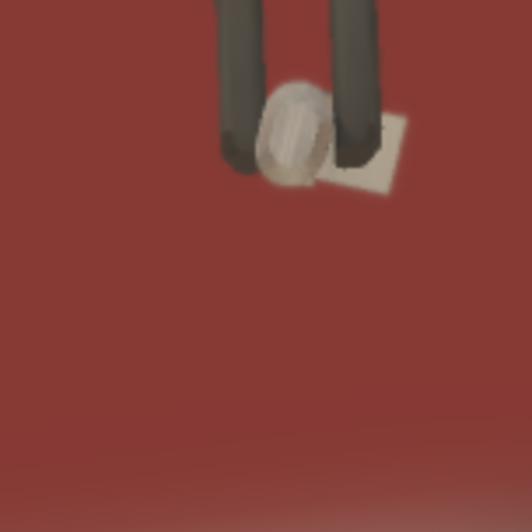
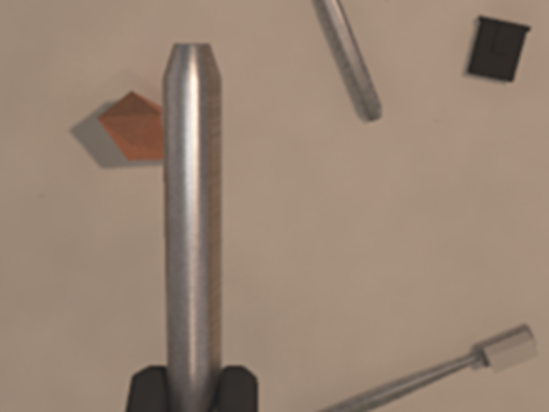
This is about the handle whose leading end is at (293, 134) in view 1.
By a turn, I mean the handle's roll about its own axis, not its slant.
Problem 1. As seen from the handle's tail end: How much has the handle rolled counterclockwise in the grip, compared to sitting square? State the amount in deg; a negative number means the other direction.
15
